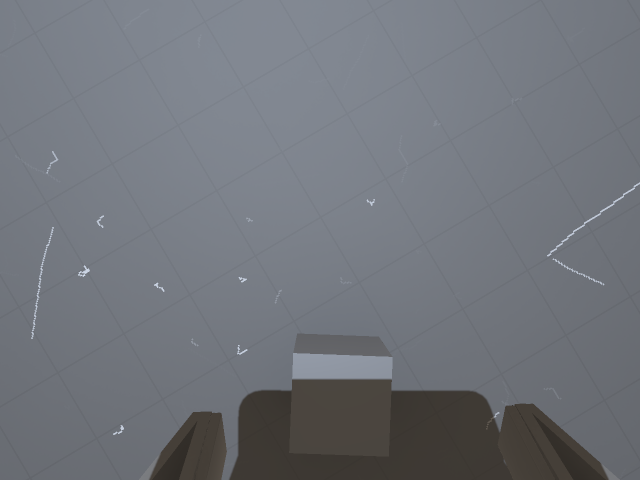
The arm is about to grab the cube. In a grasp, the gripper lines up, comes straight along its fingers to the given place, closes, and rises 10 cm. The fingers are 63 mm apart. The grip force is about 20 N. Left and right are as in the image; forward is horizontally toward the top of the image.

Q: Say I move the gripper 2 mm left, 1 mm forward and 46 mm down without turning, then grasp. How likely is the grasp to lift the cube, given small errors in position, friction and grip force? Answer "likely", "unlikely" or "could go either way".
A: likely

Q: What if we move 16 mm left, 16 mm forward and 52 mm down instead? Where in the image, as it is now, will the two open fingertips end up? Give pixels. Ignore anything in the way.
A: (206, 322) and (391, 317)

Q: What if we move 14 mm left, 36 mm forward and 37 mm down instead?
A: (202, 264) and (407, 259)

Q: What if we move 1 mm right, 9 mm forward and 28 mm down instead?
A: (248, 360) and (466, 355)

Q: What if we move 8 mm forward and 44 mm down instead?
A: (251, 350) and (445, 346)
